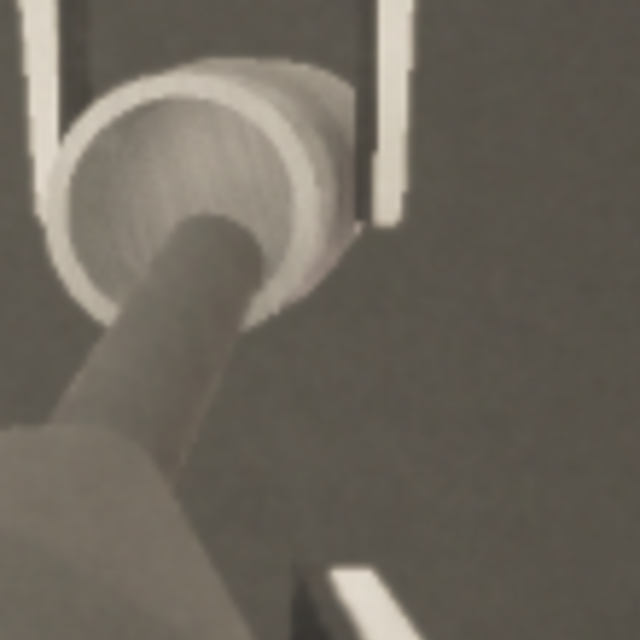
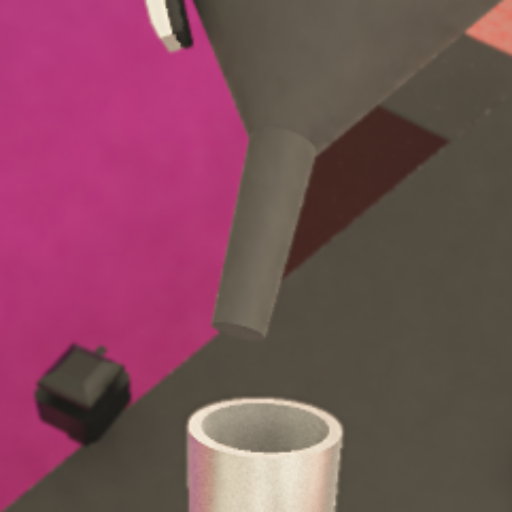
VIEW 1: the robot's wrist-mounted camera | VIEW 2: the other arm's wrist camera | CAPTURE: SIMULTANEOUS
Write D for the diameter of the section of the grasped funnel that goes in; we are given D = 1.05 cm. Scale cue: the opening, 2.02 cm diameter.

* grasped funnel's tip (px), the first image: (214, 257)
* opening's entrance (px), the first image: (178, 211)
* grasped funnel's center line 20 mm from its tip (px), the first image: (137, 403)
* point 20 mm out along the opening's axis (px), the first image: (146, 226)
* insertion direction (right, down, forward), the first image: [0.27, -0.14, 0.95]
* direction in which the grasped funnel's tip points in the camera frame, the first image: [0.41, -0.59, 0.69]
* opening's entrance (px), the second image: (265, 426)
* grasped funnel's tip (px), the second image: (238, 331)
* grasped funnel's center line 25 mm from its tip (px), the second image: (275, 173)
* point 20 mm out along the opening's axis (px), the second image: (271, 298)
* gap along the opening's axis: 1.41 cm
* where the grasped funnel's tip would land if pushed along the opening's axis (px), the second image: (235, 417)
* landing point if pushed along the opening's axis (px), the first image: (232, 244)
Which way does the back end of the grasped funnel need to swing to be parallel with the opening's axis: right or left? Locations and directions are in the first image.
right
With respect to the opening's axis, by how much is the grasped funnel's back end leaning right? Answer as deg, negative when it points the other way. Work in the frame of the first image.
-11
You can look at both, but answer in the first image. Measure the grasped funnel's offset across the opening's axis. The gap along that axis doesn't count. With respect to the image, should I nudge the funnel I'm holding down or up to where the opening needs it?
up
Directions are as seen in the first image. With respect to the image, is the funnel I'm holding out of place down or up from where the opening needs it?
down
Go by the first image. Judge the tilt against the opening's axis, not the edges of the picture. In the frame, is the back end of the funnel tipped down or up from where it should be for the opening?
down
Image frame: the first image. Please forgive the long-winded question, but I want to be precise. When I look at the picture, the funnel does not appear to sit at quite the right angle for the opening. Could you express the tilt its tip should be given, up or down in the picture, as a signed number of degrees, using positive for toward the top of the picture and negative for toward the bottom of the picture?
-29°
